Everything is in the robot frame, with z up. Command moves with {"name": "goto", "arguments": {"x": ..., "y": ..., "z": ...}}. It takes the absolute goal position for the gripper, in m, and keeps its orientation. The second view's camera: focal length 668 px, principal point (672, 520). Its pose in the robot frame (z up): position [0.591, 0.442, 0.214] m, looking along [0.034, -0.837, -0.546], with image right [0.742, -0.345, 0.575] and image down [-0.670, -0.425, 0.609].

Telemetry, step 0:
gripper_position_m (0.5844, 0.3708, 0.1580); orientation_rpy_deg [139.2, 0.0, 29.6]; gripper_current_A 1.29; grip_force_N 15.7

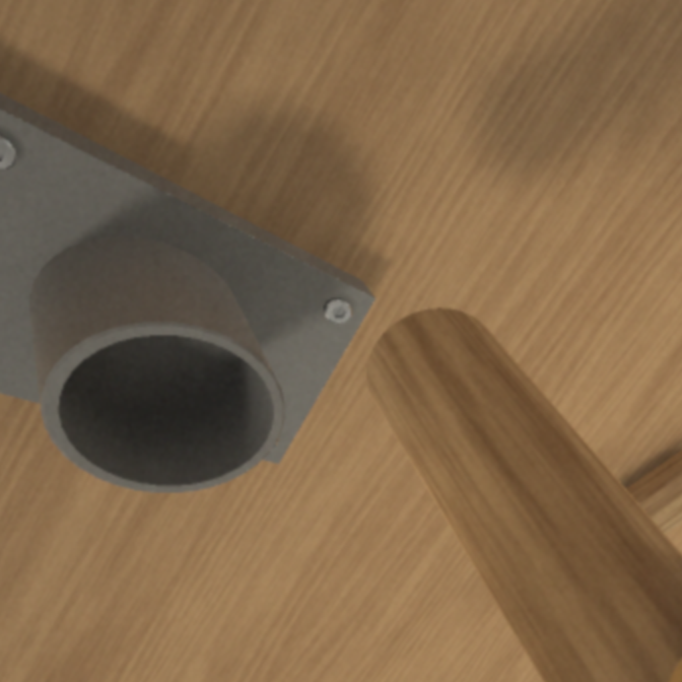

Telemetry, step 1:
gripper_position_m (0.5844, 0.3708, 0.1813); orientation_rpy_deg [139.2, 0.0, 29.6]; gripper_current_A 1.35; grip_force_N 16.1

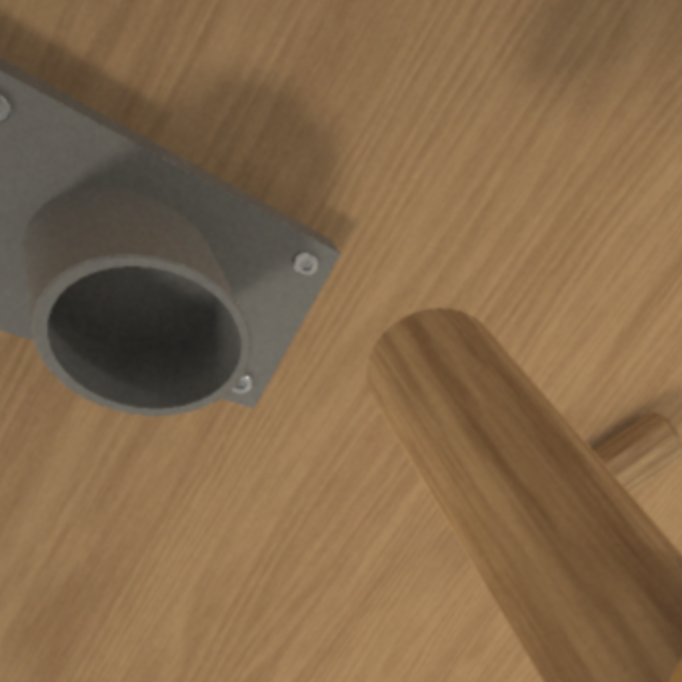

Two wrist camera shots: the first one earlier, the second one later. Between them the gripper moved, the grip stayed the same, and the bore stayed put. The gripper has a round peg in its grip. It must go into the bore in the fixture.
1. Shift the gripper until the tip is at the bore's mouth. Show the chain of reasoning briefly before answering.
Now at (0.5844, 0.3708, 0.1813)
Move by (-0.0324, 0.0143, -0.0337)
x: 0.5844 - 0.0324 = 0.5520
y: 0.3708 + 0.0143 = 0.3851
z: 0.1813 - 0.0337 = 0.1476
Answer: {"name": "goto", "arguments": {"x": 0.5520, "y": 0.3851, "z": 0.1476}}
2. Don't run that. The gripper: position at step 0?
(0.5844, 0.3708, 0.1580)
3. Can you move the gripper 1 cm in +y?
{"name": "goto", "arguments": {"x": 0.5844, "y": 0.3808, "z": 0.1813}}
